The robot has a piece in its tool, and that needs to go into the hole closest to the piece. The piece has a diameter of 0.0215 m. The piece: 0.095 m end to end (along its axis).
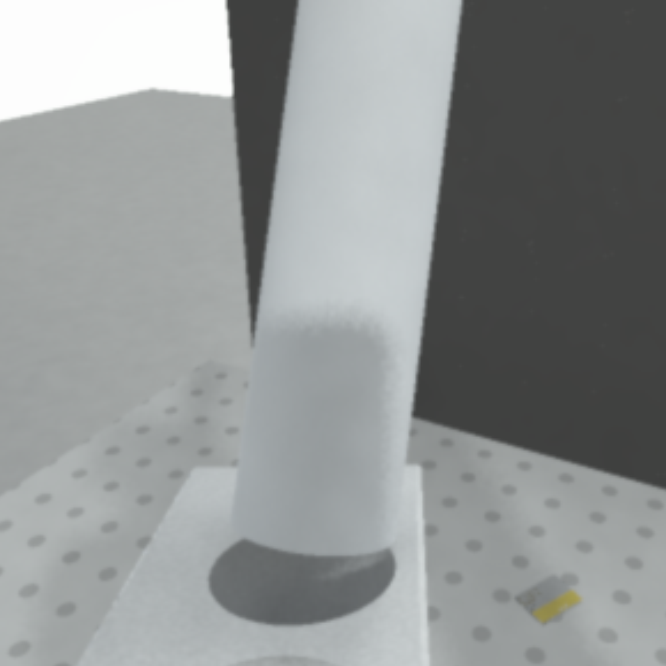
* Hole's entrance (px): [303, 568]
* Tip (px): [314, 527]
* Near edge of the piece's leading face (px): [318, 555]
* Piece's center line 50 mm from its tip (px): [362, 147]
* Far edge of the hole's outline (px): [302, 522]
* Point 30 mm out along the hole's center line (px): [295, 334]
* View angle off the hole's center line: 59°
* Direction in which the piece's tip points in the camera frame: [-0.12, 0.99, -0.05]
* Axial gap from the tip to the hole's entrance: 0.28 cm
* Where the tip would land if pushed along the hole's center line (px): [314, 547]
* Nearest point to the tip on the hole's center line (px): [302, 547]
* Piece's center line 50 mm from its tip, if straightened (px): [301, 138]
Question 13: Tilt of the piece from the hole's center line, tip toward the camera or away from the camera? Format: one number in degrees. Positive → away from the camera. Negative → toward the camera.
-11
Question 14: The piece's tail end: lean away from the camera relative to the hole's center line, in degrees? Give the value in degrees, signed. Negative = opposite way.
11
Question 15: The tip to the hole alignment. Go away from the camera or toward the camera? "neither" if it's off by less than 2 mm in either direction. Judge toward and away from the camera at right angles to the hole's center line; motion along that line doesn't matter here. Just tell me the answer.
Toward
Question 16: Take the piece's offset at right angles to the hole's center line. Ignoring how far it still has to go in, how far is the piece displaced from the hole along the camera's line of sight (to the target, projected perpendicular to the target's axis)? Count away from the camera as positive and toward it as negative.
+4.7 mm
